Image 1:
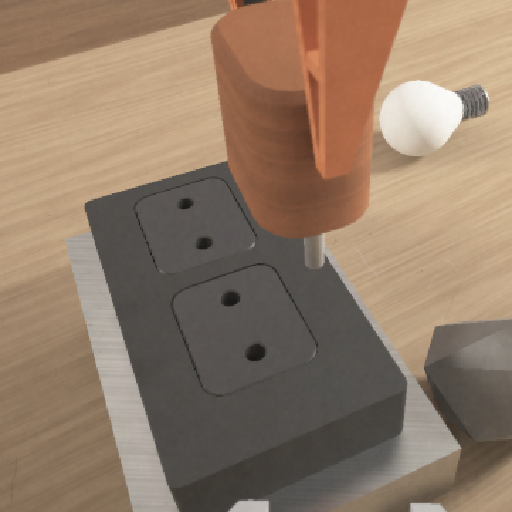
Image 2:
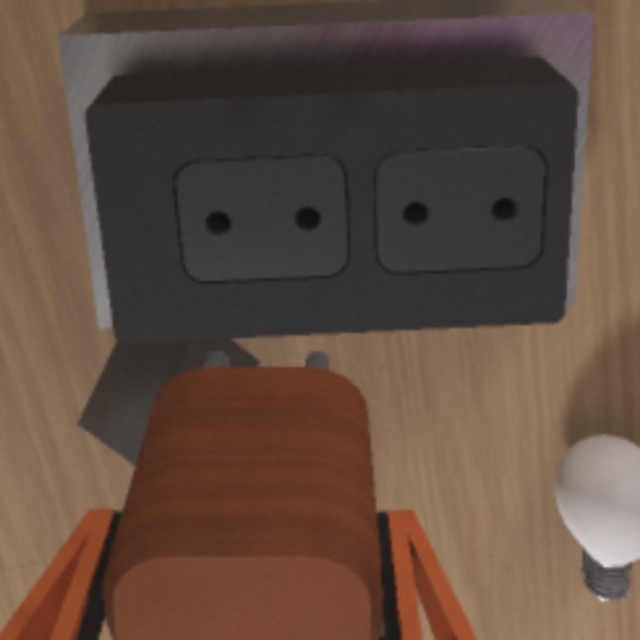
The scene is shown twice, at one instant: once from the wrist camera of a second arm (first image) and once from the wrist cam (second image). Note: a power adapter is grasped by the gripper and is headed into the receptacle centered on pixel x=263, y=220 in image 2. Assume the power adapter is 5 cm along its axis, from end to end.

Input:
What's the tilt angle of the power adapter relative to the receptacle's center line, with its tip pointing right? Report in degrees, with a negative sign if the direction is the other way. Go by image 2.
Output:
+1
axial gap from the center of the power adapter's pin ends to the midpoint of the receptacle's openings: 22 mm
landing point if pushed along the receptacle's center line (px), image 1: [304, 298]
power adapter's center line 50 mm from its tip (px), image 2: [242, 620]
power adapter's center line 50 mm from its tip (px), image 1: [290, 40]
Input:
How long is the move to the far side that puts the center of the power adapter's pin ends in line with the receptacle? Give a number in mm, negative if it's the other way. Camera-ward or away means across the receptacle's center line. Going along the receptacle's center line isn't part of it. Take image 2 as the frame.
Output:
-17
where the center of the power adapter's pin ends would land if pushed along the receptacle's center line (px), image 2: [271, 291]
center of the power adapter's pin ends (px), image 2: [267, 358]
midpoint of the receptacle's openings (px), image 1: [241, 323]
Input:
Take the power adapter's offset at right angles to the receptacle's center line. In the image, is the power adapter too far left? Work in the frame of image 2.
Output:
No
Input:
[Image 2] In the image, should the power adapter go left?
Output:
Yes
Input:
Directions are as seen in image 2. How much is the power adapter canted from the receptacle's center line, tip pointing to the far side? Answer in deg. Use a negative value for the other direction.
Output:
-1
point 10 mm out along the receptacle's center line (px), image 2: [260, 244]
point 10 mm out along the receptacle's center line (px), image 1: [237, 297]
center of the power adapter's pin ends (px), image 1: [299, 236]
